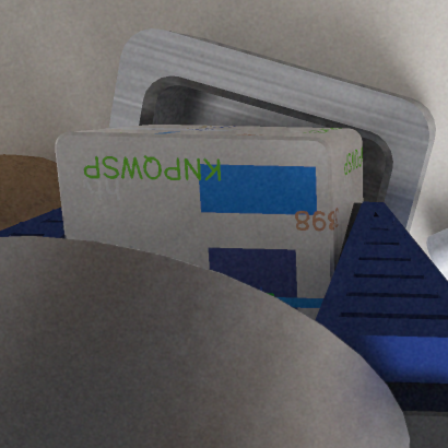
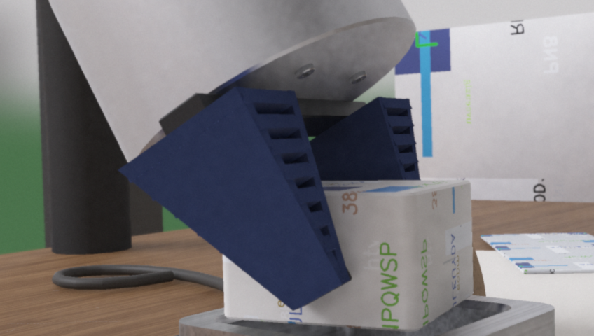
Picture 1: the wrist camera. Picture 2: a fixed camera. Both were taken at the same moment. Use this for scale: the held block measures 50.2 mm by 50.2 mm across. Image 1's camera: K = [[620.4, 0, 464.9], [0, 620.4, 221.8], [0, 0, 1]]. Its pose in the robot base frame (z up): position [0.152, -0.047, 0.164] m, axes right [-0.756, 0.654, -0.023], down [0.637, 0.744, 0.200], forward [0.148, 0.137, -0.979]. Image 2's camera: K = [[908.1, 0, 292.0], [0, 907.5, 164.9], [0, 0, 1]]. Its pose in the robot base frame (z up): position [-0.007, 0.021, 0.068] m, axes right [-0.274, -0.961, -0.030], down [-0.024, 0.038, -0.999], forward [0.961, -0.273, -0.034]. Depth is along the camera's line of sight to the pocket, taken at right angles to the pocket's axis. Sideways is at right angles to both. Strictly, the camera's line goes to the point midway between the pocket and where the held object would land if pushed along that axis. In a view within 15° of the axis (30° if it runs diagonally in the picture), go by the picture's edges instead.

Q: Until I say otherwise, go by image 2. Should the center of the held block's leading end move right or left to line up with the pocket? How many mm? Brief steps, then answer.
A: Leading end at (354, 305), pocket at (363, 312)
Gap along the axis ≈ 2.2 mm
Pushed straight in, it lands at (354, 314)
Its miss has a component of 9.3 px left
Scale that way ≈ 3.88 px/mm
Offset = 9.3 / 3.88 = 2.4 mm
Answer: Right, 2.4 mm

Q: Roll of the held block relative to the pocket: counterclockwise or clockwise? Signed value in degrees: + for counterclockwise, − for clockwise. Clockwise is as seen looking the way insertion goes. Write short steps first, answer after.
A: Across its leading end, its midline runs from (269, 300) to (447, 311)
Matched to the pocket, that would run from (282, 296) to (436, 316)
So it's rolled about 15° counterclockwise
Answer: 15

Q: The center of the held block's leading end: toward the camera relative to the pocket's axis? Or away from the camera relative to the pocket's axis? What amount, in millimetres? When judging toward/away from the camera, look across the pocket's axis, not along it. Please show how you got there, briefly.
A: Image 2: leading end at (354, 305), pocket at (363, 312)
Image 1: leading end at (257, 234), pocket at (248, 225)
Let g be the gap along the axis, d the offset away from image 2's camera, and s the offset to the right in image 2
s ≈ -2.4 mm
In image 2 it looks 1.7 mm out along the axis: 0.98 g + 0.2 d = 1.7
In image 1 it looks -0.6 mm out along the axis: 0.4 g + 0.91 d - 0.13 s = -0.6
Solving: g = 2.1 mm, d = -1.9 mm
Answer: Toward, 1.9 mm

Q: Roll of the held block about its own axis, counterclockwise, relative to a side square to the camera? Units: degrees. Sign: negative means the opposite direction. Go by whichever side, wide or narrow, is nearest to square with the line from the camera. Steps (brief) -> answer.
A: Across its leading end, its midline runs from (269, 300) to (447, 311)
Square to the camera, that would run from (259, 307) to (450, 304)
So it's rolled about 22° clockwise
Answer: -22
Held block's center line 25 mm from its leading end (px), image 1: (212, 262)
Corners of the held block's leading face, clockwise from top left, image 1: (145, 126), (359, 131), (362, 335), (162, 329)
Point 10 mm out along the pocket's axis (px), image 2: (362, 274)
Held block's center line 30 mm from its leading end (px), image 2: (351, 189)
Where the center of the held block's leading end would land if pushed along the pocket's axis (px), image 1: (260, 232)
